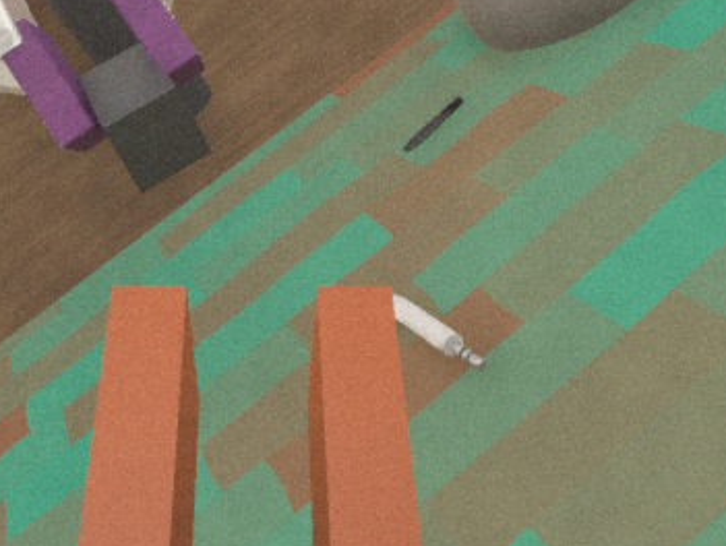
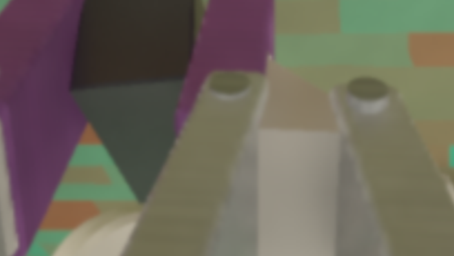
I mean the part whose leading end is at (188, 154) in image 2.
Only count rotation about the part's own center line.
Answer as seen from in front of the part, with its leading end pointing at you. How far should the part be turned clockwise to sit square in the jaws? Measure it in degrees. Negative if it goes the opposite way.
-6
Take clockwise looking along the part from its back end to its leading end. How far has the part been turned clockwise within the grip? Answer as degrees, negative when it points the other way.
-6
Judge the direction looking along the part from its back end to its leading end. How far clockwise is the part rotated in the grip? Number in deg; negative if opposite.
-6
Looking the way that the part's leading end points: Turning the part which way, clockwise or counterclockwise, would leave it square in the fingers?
Clockwise
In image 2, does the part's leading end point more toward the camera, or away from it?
Away
